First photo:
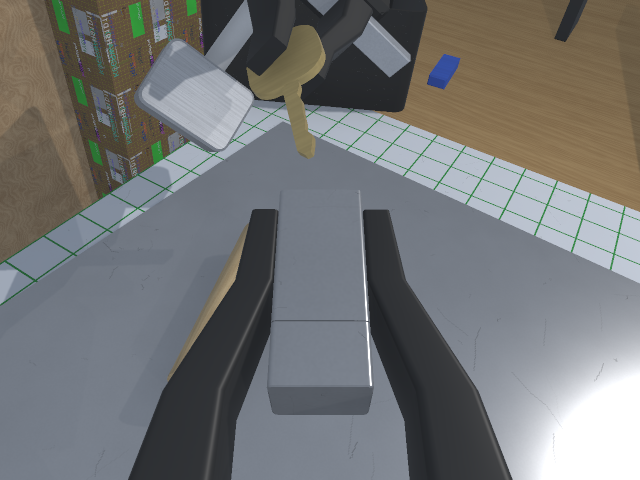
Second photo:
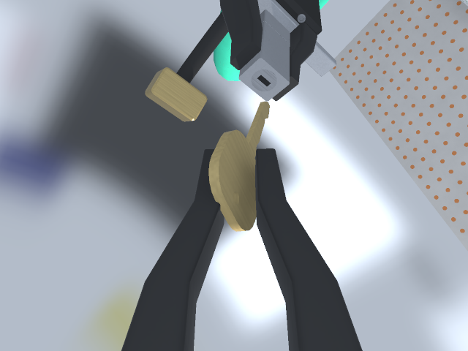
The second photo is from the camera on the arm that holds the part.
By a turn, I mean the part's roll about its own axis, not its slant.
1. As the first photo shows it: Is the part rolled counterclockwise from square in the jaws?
No

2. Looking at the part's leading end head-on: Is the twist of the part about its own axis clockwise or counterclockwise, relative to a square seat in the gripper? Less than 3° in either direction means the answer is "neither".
Clockwise
